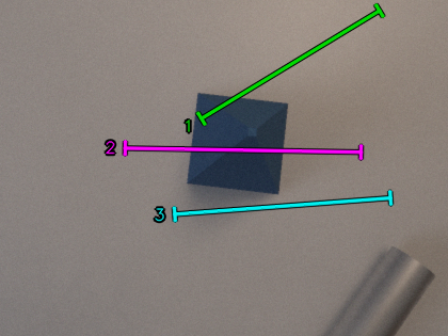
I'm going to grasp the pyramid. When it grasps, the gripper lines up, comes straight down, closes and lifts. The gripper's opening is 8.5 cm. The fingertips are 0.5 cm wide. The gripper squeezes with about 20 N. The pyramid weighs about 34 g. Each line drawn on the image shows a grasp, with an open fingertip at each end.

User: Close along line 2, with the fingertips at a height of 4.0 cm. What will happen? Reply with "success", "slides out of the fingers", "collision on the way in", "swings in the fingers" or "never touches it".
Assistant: success
